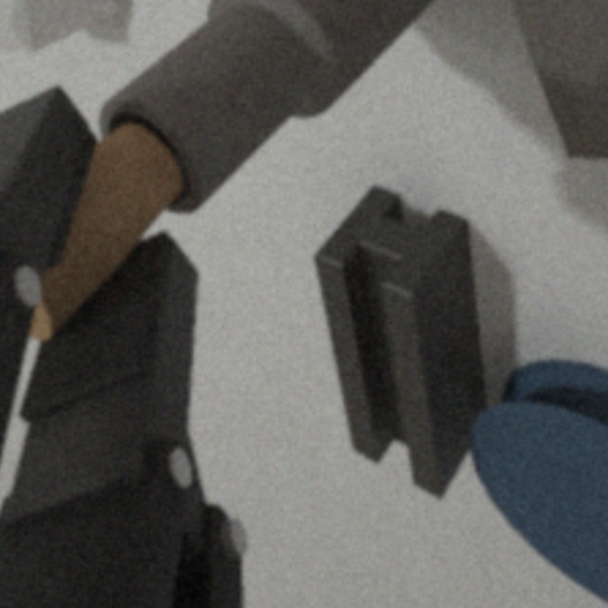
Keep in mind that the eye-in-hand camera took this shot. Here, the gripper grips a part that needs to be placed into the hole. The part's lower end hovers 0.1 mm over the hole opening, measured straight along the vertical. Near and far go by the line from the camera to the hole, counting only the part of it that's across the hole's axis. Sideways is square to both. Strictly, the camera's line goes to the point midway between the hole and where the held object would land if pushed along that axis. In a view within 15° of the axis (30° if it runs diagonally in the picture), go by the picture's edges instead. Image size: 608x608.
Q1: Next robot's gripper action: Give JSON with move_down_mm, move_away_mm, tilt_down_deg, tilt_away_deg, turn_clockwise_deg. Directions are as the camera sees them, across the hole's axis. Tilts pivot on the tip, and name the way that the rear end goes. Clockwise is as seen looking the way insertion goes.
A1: {"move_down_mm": -0.4, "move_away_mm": -0.2, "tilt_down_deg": 0, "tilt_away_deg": 0, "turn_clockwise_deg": 0}
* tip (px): (148, 160)
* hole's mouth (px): (148, 158)
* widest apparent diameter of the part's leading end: 87 px
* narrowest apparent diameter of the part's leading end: 42 px
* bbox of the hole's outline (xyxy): [107, 111, 190, 204]
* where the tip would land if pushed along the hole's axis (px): (149, 160)
